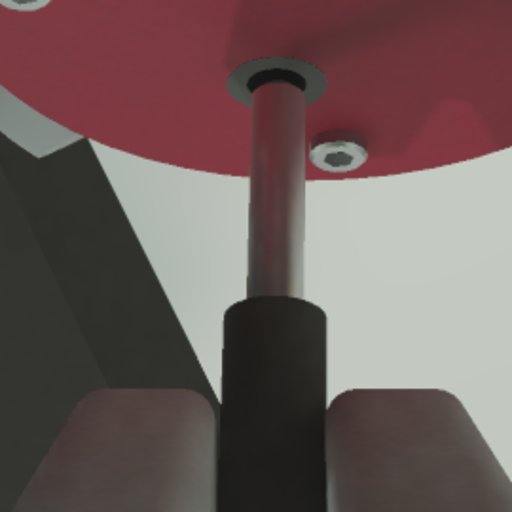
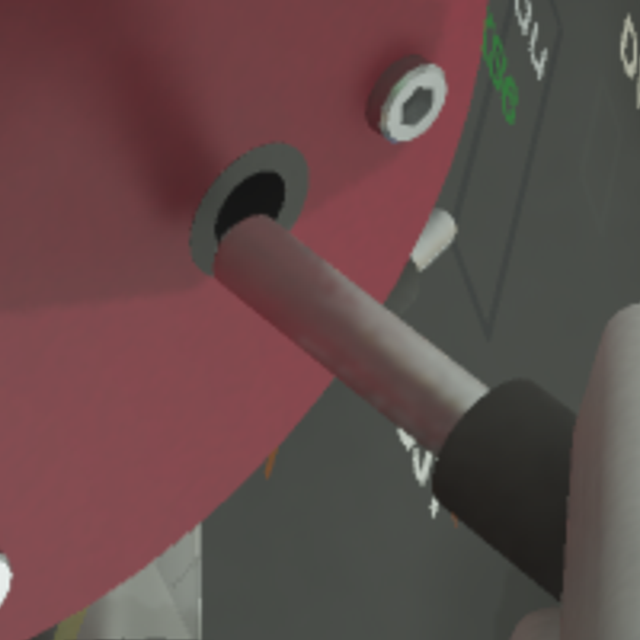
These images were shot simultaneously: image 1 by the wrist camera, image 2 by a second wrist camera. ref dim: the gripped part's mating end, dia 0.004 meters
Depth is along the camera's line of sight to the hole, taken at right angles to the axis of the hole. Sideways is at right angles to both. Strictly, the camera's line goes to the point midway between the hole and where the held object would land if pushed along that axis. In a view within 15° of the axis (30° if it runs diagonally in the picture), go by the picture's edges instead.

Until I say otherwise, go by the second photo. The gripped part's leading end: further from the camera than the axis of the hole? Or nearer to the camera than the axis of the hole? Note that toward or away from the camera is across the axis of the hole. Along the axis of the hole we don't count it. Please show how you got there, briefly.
The second photo: tip at [237, 244], hole at [249, 210]
The first photo: tip at [278, 90], hole at [276, 84]
Let g be the gap along the axis, d the offset away from the second photo's camera, and s the offset downward in the second photo
s ≈ 1.7 mm
In the second photo it looks 0.5 mm out along the axis: 0.81 g + 0.59 d = 0.5
In the first photo it looks 0.1 mm across the axis (right is positive): -0.62 d - 0.79 s = 0.1
Solving: g = 2.3 mm, d = -2.3 mm
=> nearer

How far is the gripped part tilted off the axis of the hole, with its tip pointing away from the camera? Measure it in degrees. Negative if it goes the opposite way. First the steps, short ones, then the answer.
Tip at [237, 244]
20 mm back along its center line: [518, 467]
If it were straight, that would be at [520, 460]
The difference has a component of 2.5 px further from the camera
At about 10.64 px/mm, that's 2.5 / 10.64 = 0.2 mm
Its rear end leans asin(0.2 / 20) = 1° that way, so its tip points nearer to the camera
=> -1
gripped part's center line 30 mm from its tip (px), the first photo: [272, 496]
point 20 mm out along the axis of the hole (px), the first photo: [278, 332]
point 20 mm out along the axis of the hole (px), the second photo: [527, 419]
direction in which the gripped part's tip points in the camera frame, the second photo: [-0.72, -0.47, 0.51]
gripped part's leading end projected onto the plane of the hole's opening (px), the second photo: [206, 220]
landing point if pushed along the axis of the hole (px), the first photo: [278, 63]
